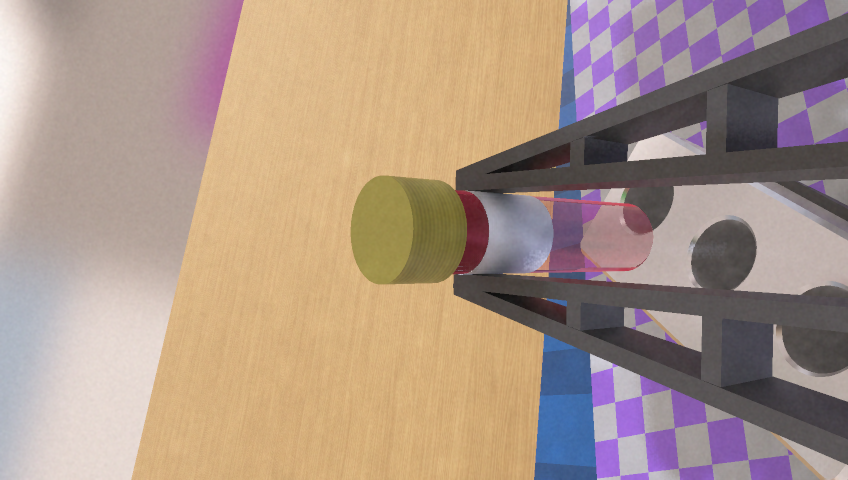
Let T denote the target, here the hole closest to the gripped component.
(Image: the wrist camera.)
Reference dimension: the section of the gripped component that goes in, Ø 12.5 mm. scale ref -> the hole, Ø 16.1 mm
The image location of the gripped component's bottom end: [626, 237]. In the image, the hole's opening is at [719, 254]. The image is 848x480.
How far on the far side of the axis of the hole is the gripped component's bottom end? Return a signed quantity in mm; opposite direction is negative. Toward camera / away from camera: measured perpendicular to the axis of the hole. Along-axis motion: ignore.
-6.4
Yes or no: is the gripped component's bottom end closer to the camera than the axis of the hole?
yes
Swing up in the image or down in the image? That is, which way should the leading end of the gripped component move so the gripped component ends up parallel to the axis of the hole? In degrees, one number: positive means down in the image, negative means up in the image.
+11
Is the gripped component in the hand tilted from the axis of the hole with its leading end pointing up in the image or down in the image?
up
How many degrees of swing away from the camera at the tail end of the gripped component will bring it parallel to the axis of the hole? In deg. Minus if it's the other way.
+13
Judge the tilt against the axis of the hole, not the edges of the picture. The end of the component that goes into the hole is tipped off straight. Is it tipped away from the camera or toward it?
away
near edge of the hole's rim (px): [749, 265]
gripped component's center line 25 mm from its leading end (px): [533, 234]
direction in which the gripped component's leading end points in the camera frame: [0.78, 0.02, 0.62]
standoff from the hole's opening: 31.6 mm
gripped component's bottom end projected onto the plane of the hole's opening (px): [737, 277]
